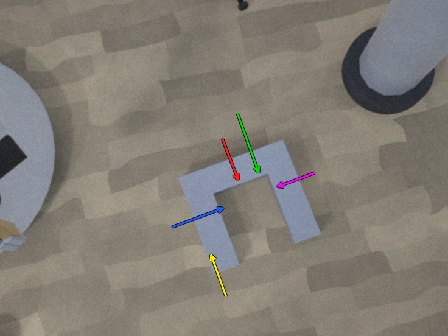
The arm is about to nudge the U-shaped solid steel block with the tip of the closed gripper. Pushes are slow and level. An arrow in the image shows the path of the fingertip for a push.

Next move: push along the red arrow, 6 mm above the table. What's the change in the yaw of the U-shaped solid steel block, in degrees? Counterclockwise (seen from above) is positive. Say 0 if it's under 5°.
0
